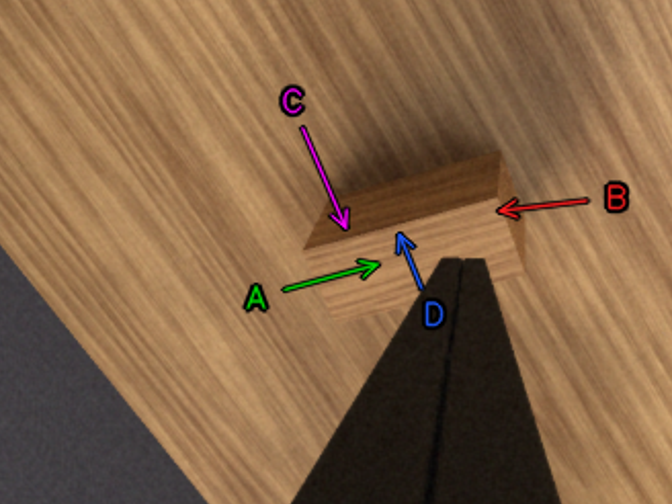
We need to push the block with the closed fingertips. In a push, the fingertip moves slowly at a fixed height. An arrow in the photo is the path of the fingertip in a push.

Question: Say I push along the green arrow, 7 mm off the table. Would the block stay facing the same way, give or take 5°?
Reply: No.
